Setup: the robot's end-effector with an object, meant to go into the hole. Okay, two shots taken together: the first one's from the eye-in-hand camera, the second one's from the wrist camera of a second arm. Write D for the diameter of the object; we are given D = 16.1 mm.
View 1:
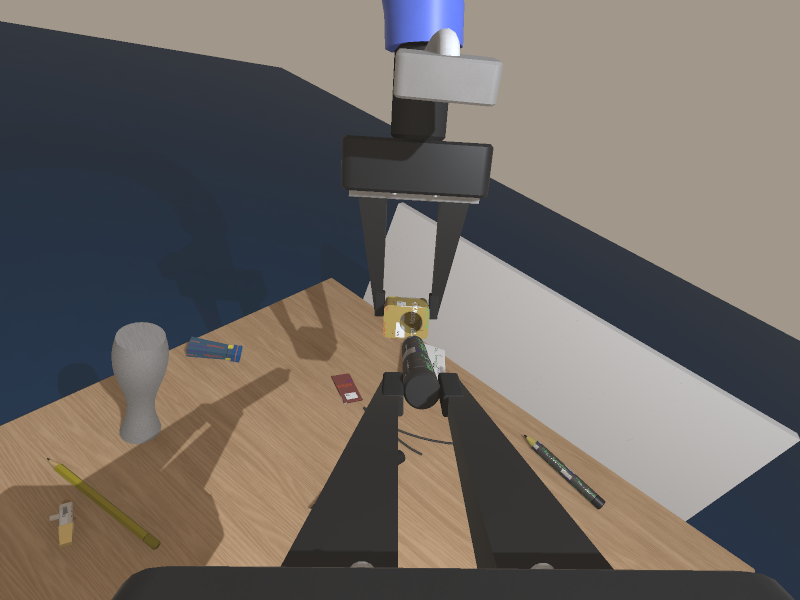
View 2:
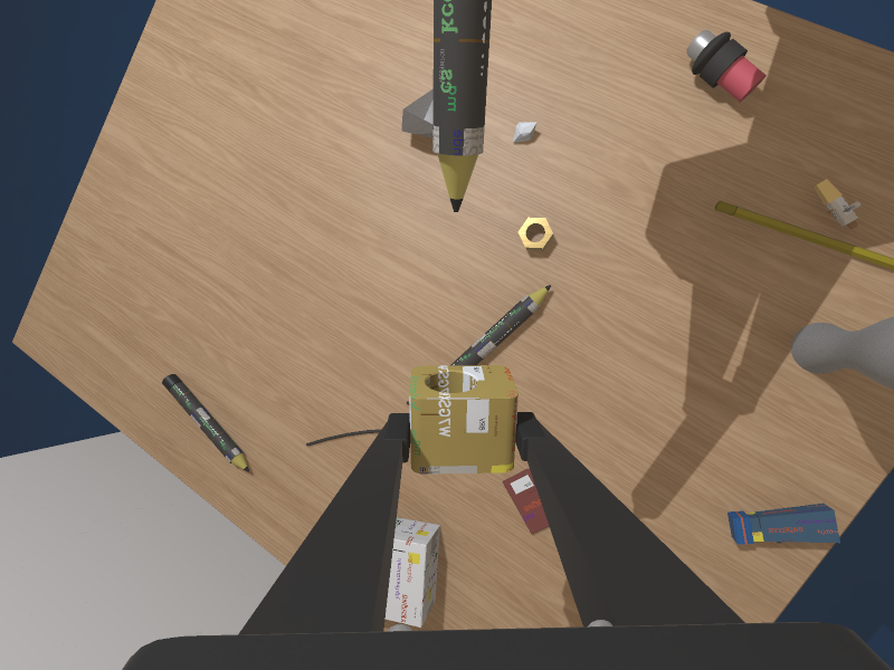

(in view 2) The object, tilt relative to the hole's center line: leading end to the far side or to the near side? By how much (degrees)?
far side, 11 degrees
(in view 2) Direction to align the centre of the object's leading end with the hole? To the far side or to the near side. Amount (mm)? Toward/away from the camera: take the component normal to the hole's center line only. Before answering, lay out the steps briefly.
View 2: leading end at [456, 211], hole at [451, 380]
View 1: leading end at [412, 342], hole at [410, 322]
Let g be the gap along the axis, d the offset away from view 2's camera, and s the offset to the right in view 2
s ≈ 1.1 mm
In view 2 it looks 57.7 mm out along the axis: 0.91 g + 0.42 d = 57.7
In view 1 it looks 14.8 mm out along the axis: 0.3 g + 0.94 d - 0.18 s = 14.8
Solving: g = 65.7 mm, d = -5.0 mm
So: far side, 5.0 mm
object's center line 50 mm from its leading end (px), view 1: [414, 354]
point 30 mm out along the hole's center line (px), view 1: [411, 333]
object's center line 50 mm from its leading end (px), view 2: [461, 37]
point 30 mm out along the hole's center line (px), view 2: [452, 308]
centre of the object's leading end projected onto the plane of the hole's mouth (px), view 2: [454, 386]
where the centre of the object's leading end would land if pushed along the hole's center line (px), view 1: [410, 317]
